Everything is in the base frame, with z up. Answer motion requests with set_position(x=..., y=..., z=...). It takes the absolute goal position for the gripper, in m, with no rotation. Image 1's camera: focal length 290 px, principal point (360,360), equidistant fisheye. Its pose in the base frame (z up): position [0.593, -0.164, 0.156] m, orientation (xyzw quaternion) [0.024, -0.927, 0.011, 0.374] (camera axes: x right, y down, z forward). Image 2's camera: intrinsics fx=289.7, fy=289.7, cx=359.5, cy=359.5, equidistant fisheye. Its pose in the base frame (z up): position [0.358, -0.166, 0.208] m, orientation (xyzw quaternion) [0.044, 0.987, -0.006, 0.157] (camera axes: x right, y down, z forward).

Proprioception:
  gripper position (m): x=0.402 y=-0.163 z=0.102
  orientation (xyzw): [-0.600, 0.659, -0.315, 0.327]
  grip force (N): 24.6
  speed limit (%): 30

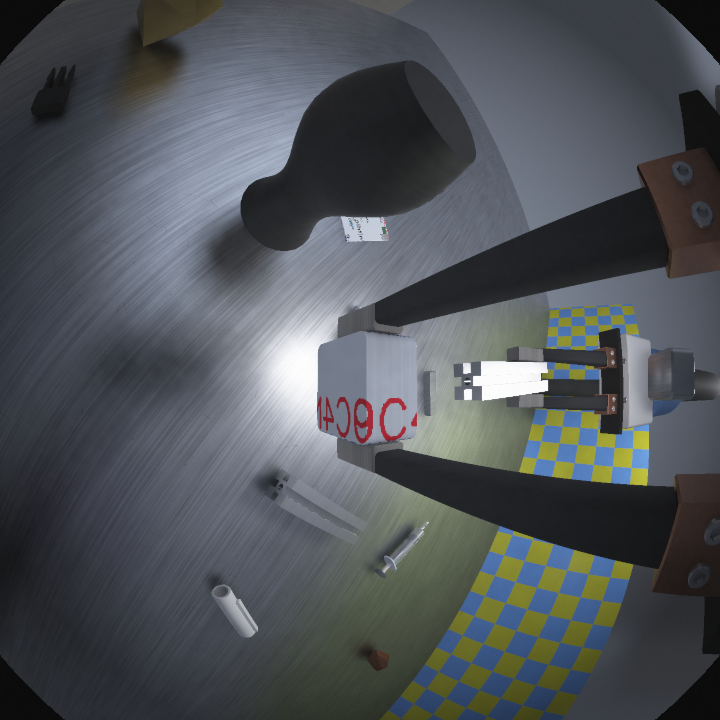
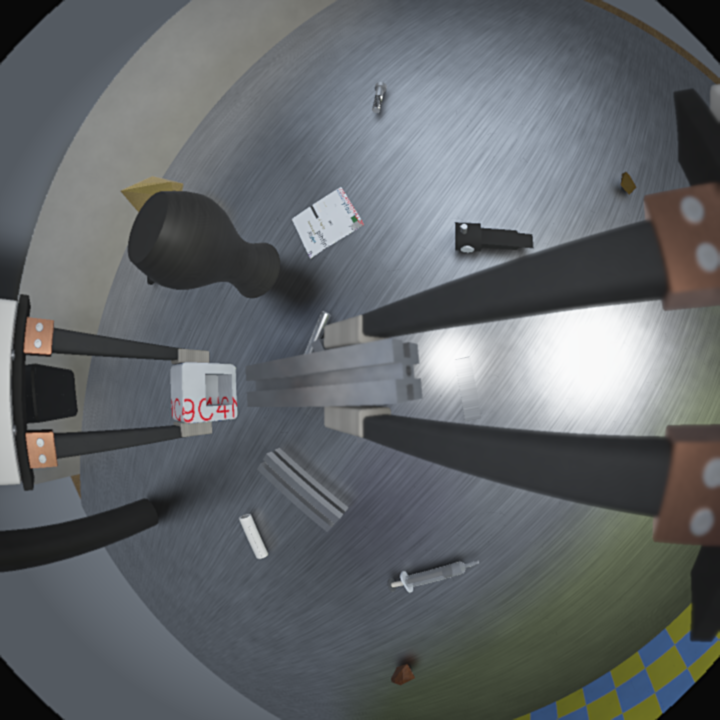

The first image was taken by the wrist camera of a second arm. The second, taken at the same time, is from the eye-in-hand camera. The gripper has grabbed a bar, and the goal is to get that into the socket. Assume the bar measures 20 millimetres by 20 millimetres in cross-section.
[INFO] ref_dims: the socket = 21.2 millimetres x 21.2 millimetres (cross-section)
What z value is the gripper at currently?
0.102 m

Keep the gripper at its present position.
set_position(x=0.402, y=-0.163, z=0.102)

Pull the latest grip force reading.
24.6 N

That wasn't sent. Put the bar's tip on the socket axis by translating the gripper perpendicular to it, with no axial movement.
set_position(x=0.401, y=-0.161, z=0.097)
